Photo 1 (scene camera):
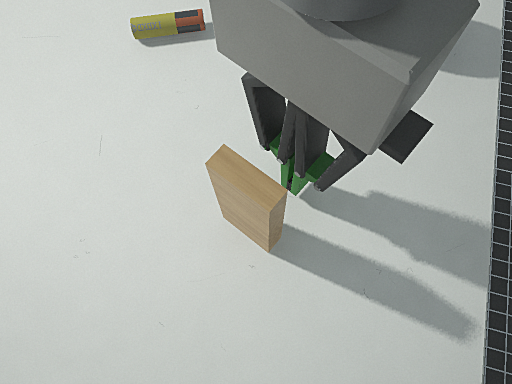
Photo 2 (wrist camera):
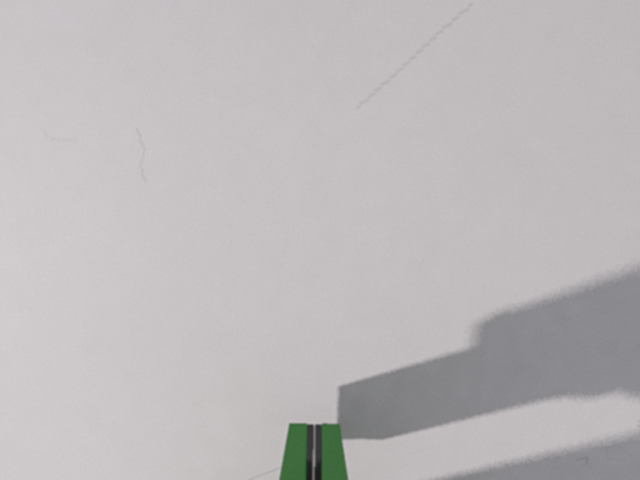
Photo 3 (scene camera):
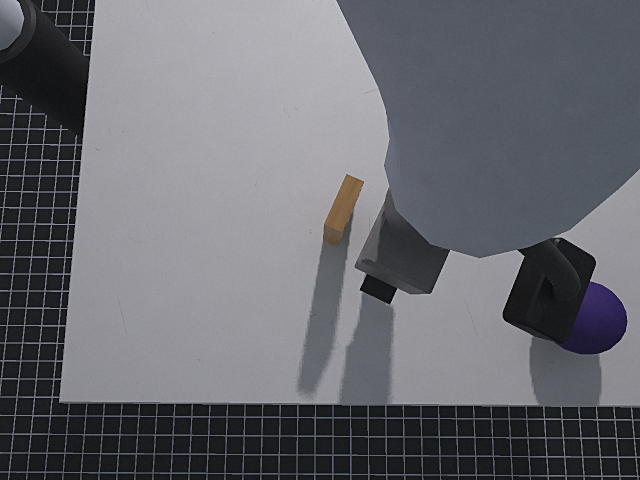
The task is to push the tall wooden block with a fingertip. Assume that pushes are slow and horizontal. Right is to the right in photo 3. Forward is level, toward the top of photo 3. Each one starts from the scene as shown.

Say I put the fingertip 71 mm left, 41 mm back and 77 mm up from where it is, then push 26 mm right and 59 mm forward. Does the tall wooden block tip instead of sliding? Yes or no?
Yes

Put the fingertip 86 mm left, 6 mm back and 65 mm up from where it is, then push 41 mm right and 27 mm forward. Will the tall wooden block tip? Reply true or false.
true

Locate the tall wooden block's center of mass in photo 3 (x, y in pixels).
(341, 214)
